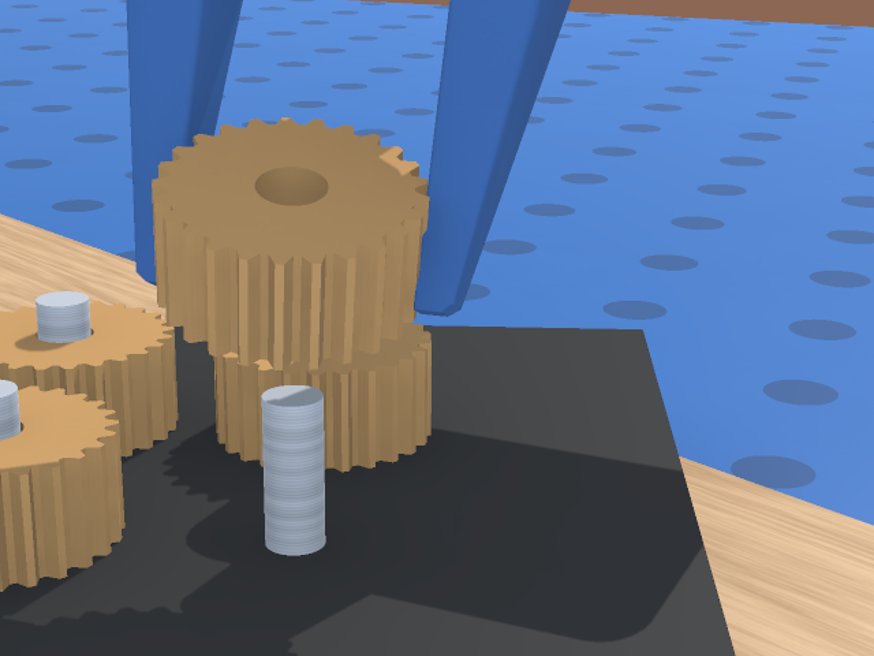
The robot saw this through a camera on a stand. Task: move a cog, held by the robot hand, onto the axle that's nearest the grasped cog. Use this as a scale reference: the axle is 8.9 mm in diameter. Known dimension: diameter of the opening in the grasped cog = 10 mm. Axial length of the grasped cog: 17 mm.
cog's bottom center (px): (290, 288)
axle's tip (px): (292, 395)
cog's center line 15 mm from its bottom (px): (291, 198)
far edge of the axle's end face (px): (292, 385)
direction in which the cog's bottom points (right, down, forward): [-0.07, 0.80, 0.60]
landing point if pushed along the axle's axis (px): (292, 396)

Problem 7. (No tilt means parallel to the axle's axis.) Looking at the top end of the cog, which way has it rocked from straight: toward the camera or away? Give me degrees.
Toward the camera, 19°

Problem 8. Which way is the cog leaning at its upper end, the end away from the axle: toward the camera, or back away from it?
Toward the camera
